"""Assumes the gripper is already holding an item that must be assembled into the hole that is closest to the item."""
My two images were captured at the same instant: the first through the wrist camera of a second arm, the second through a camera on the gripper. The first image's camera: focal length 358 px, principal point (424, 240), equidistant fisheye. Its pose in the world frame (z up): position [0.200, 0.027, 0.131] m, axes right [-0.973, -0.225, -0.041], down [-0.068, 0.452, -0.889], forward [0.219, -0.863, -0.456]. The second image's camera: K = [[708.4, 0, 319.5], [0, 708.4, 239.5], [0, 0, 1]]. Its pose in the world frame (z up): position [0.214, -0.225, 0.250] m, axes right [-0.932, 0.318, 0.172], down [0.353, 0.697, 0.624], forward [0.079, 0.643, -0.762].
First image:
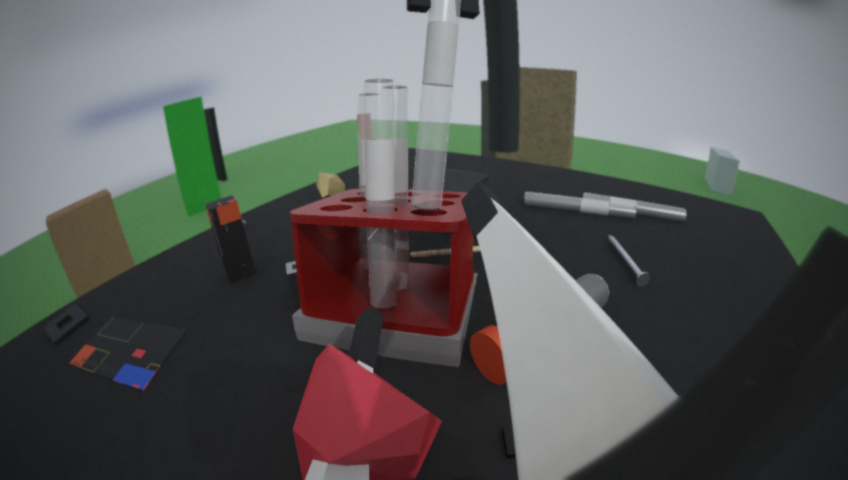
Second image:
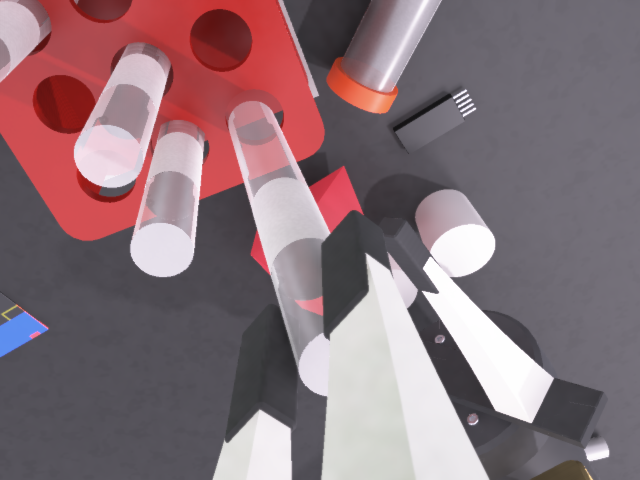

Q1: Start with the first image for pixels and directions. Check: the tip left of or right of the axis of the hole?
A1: Left
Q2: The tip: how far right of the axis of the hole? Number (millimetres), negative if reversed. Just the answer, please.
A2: -1.2
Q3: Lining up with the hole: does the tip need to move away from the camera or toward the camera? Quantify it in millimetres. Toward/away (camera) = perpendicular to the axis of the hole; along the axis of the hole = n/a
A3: 0.1 mm toward
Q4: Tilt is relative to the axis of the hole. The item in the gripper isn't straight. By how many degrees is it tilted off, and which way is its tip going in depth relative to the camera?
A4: 3°, tip away from the camera
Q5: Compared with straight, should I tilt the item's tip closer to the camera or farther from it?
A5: Closer to the camera.
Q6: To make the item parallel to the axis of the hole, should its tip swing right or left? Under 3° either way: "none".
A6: Right
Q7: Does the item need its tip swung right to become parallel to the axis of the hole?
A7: Yes
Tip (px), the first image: (426, 206)
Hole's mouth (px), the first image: (428, 212)
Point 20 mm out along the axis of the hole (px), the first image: (429, 169)
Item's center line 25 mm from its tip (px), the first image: (431, 153)
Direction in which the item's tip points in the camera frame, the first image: [-0.09, 0.94, 0.33]
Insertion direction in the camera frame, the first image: [0.00, 0.96, 0.28]
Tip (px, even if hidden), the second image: (251, 122)
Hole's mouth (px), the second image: (254, 117)
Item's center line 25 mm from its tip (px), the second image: (263, 154)
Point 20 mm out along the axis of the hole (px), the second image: (257, 142)
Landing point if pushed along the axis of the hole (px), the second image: (251, 119)
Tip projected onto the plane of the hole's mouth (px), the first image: (426, 212)
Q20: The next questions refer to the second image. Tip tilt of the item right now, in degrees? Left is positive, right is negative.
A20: +6°
